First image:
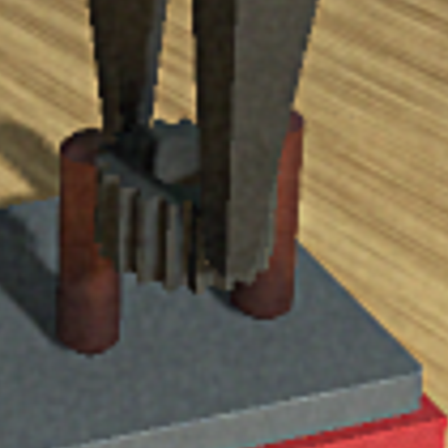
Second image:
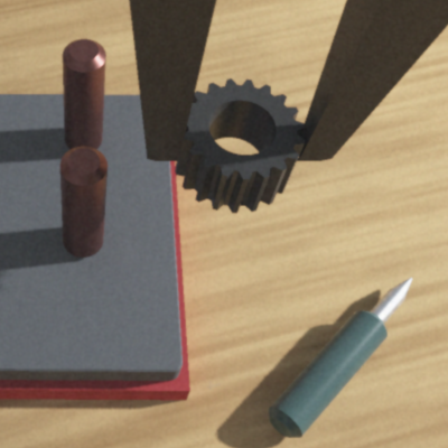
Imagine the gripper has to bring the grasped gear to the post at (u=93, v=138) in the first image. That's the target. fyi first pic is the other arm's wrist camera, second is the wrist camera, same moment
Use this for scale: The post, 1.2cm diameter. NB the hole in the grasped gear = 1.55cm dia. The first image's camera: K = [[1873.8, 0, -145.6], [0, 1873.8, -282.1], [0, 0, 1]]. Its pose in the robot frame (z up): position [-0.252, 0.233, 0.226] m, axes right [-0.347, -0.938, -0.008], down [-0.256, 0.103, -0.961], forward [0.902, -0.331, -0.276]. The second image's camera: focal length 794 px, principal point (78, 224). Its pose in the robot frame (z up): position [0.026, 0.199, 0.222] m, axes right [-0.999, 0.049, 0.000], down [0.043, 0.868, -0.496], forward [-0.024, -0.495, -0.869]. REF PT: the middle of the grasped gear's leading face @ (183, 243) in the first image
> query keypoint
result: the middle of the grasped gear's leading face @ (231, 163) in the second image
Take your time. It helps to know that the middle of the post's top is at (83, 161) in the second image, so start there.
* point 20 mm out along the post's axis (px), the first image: (96, 37)
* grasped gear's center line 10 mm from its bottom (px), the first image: (185, 188)
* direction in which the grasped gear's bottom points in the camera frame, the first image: [0.01, 0.96, 0.28]
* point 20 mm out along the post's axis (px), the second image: (84, 111)
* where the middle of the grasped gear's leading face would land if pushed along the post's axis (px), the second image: (231, 163)
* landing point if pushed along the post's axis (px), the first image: (183, 244)

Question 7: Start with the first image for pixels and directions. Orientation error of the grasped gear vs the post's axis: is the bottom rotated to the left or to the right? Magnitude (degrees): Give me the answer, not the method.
0°

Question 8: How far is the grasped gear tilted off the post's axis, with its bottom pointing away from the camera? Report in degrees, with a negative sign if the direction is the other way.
0

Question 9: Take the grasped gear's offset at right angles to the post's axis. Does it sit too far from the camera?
No.

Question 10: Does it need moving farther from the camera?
Yes.

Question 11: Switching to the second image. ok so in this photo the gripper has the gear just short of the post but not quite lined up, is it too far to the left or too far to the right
too far to the right
